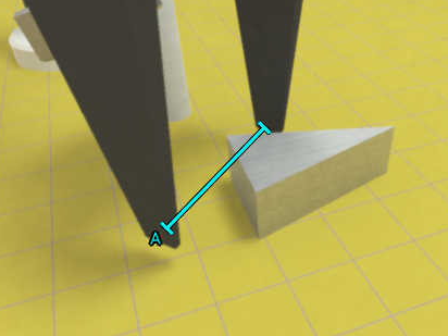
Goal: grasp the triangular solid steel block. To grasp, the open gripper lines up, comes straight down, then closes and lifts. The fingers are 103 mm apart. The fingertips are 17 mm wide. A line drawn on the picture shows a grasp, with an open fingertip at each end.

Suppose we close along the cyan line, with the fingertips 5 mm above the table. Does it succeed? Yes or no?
No
